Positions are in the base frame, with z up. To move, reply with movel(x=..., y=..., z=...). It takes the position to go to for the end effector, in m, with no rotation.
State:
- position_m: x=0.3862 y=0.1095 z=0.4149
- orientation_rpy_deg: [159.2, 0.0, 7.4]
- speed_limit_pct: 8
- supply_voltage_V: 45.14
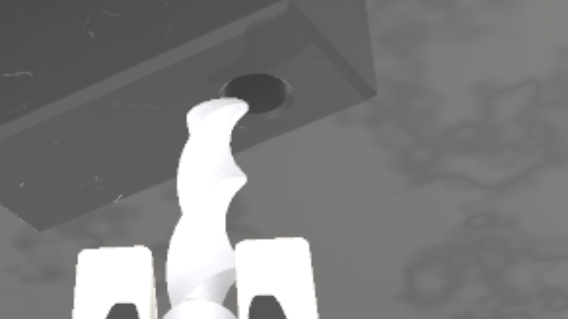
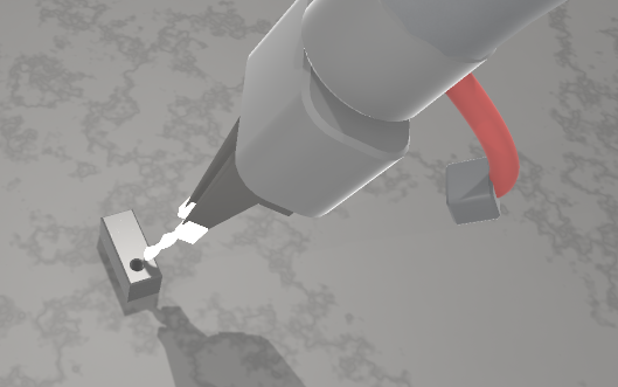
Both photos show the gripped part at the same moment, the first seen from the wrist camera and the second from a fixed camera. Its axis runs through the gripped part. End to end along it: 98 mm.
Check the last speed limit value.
8%
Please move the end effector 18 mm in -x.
movel(x=0.3682, y=0.1095, z=0.4149)
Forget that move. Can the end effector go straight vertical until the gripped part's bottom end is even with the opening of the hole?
movel(x=0.3862, y=0.1095, z=0.4087)
